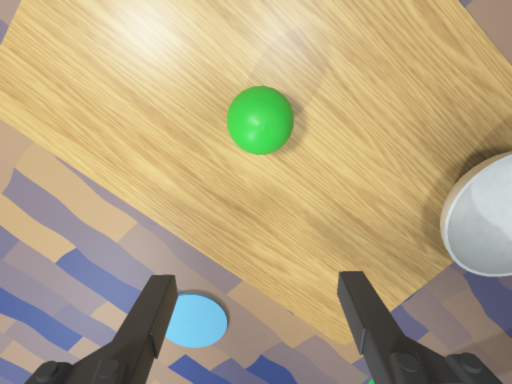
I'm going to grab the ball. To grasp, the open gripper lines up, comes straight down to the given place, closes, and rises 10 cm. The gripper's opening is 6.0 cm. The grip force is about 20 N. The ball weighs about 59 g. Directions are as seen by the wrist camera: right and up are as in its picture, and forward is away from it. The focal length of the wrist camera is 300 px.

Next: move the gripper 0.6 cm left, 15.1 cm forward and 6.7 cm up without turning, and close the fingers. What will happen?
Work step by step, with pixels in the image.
Open fingertips: (215, 155) and (283, 154)
Their height above the table: 3.3 cm
Way in: clear.
The fingers overlap it by 1.3 cm from their tips.
They only catch its edge, so the first finger pushes it aside.
Answer: A finger catches its edge, and pushes it aside.
